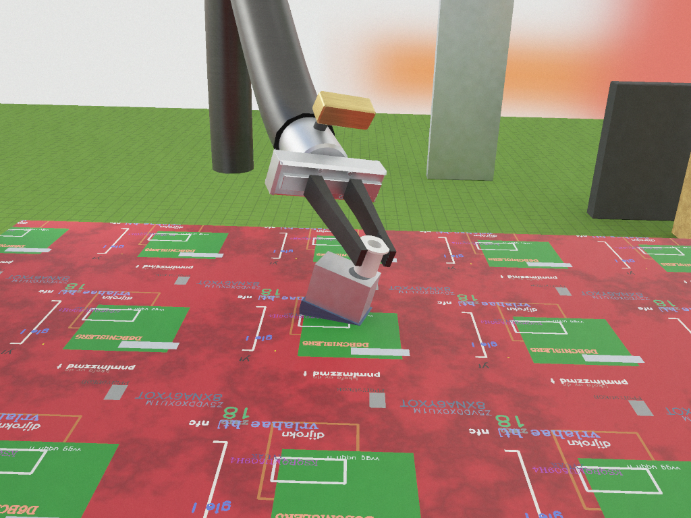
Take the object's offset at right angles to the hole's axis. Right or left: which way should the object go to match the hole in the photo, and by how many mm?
Left, 3.9 mm
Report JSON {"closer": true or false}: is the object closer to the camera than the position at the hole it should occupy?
{"closer": true}
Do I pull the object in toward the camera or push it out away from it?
Push it out away from the camera, 10.2 mm.
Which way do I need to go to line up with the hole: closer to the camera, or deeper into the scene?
Deeper into the scene.
